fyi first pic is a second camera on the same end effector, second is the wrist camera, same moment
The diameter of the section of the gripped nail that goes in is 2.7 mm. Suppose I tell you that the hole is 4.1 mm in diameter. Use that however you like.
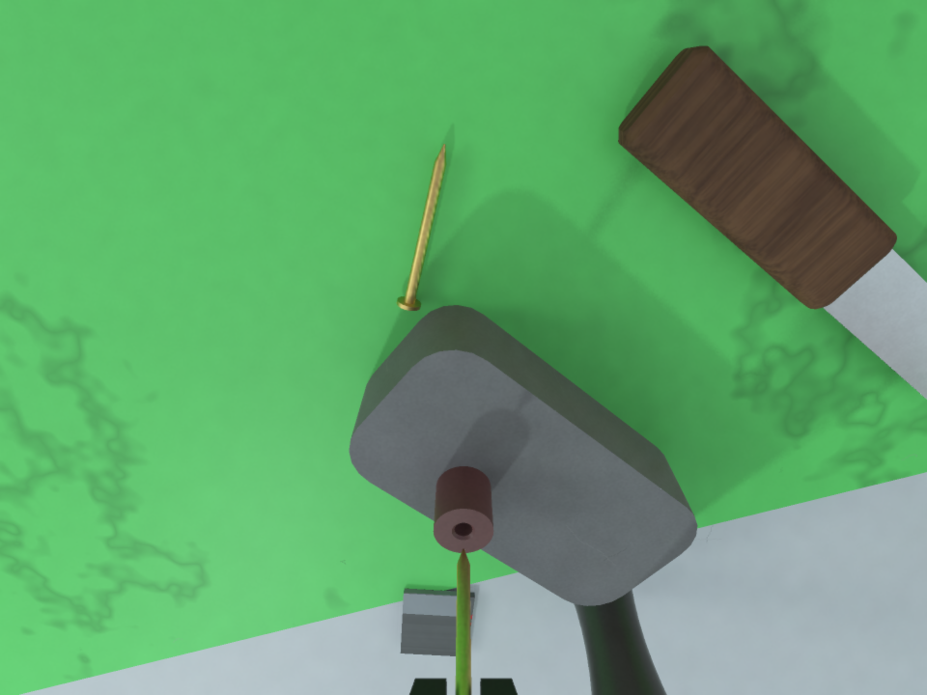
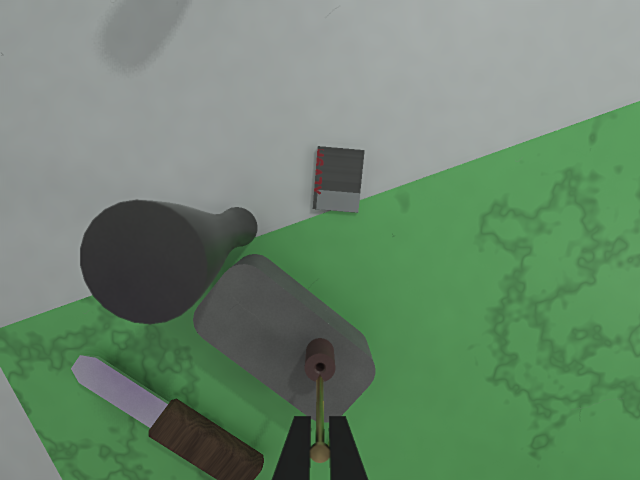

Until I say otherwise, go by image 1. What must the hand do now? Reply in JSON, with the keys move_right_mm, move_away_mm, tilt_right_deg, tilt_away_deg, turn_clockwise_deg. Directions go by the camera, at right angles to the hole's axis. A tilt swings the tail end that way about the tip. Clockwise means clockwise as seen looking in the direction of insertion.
{"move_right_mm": 0.0, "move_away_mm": 0.0, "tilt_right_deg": 0, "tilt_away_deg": 0, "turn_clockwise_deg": 0}
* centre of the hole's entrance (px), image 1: (463, 531)
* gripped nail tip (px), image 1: (463, 549)
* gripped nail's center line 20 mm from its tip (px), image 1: (463, 633)
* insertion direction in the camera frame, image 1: [0.00, -0.46, 0.89]
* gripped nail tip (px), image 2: (320, 374)
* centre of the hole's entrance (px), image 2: (320, 368)
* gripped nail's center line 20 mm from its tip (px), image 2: (320, 408)
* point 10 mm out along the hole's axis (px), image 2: (320, 382)
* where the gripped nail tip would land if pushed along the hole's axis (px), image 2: (320, 368)
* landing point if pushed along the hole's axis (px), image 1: (463, 531)
